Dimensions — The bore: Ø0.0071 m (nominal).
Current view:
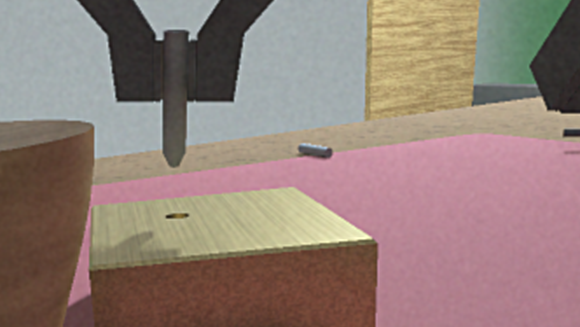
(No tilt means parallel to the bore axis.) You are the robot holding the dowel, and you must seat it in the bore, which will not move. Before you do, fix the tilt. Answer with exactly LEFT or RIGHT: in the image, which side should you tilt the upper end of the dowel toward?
LEFT
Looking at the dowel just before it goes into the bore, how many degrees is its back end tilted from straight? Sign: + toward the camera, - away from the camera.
+8.3°
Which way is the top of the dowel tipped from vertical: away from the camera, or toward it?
toward
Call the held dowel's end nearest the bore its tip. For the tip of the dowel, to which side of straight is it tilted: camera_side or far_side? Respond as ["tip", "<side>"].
["tip", "far_side"]
